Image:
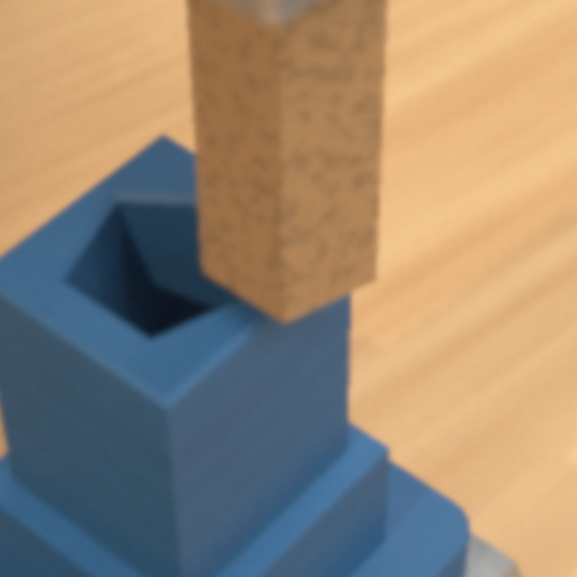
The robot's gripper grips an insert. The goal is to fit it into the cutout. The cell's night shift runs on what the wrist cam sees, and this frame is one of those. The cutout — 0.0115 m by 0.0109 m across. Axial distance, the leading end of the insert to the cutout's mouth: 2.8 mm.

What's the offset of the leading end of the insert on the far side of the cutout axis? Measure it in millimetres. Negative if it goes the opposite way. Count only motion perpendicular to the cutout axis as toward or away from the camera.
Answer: -3.1

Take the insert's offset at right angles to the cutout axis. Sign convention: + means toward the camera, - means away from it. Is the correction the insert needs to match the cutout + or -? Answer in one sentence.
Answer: The correction is -.

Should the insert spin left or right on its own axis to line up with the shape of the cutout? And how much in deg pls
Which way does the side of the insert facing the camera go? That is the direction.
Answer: 0°

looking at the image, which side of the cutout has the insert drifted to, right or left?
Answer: right
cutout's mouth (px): [164, 256]
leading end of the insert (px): [291, 255]
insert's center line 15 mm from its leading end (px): [289, 50]
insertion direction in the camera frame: [0.00, 0.70, 0.72]
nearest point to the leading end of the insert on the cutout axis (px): [161, 222]
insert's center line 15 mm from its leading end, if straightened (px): [289, 50]
